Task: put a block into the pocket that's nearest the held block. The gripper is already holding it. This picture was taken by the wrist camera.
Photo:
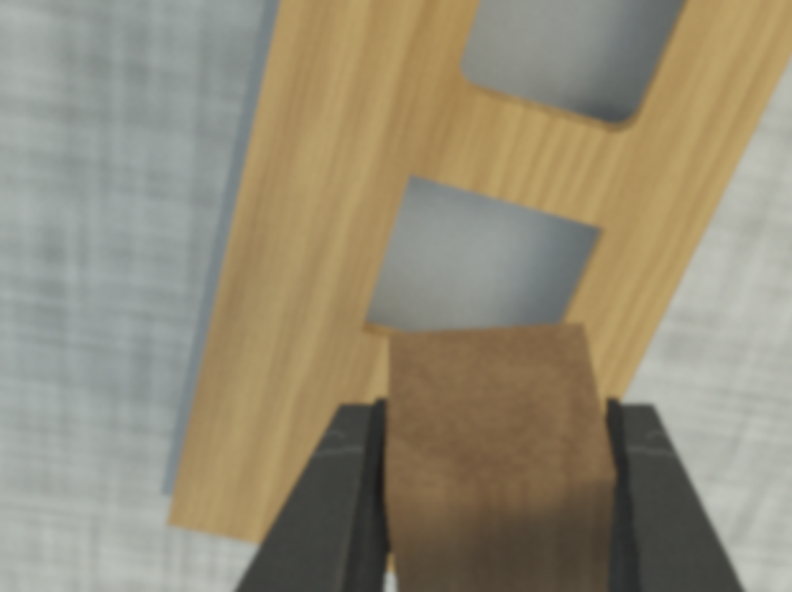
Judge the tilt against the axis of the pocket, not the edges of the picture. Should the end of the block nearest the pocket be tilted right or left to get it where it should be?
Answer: right
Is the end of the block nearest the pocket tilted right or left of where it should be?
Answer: left
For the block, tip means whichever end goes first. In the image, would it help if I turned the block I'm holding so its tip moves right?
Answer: Yes
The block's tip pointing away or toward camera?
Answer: toward
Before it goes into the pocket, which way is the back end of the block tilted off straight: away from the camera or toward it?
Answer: The back end is tilted 2° away from the camera.
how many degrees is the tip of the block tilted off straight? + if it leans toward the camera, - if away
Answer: +2°
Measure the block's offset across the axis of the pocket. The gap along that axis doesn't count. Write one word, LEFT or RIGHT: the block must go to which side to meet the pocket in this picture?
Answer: LEFT
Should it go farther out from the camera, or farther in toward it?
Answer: Farther out from the camera, 9.2 mm.
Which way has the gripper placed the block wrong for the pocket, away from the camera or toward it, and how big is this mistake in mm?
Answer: Toward the camera, 9.2 mm.
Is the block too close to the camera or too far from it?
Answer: Too close
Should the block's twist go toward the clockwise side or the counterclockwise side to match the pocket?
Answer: clockwise
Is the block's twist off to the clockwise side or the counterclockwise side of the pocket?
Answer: counterclockwise
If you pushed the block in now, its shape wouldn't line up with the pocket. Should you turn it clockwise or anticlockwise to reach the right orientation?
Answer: Turn it clockwise.
